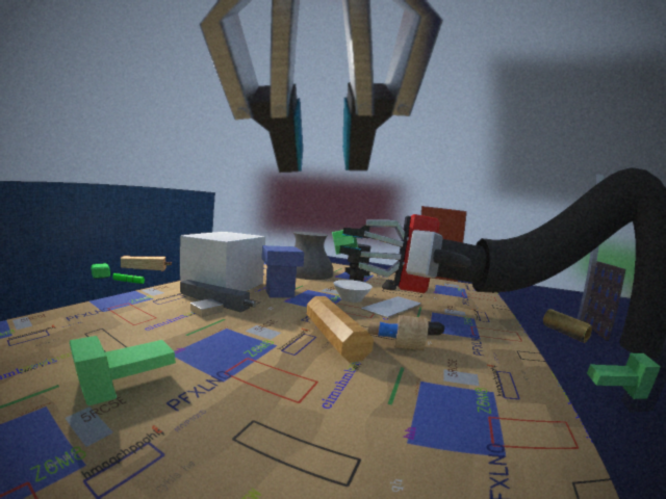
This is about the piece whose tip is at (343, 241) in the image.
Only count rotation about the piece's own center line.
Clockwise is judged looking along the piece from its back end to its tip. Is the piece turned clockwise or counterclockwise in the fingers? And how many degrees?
clockwise, 20.0 deg

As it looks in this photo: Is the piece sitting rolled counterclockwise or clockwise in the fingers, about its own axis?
counterclockwise

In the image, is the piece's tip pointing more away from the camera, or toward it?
toward
